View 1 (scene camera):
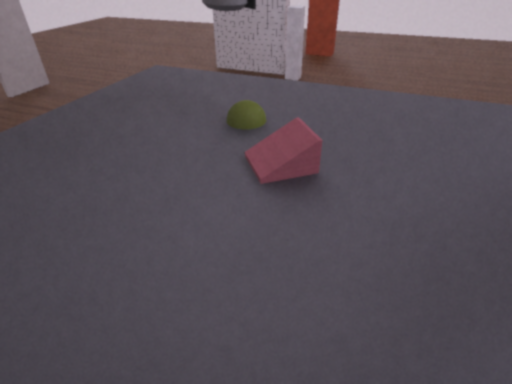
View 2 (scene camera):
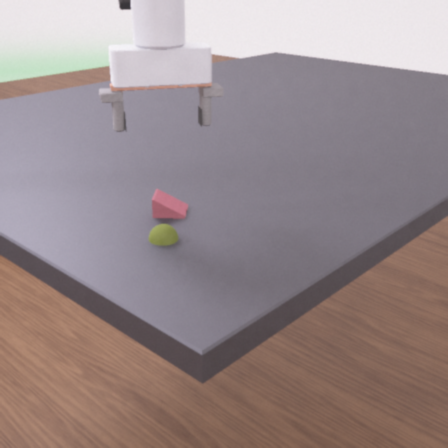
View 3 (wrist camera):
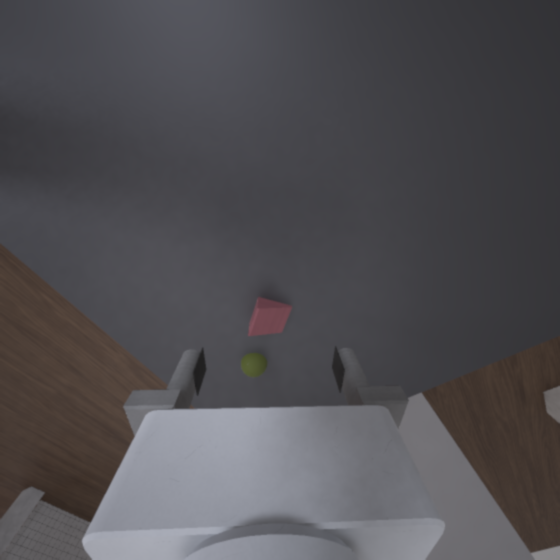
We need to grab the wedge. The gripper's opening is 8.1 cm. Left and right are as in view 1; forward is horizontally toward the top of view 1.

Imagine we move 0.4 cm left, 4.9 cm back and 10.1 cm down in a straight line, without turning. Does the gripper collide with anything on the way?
Yes.
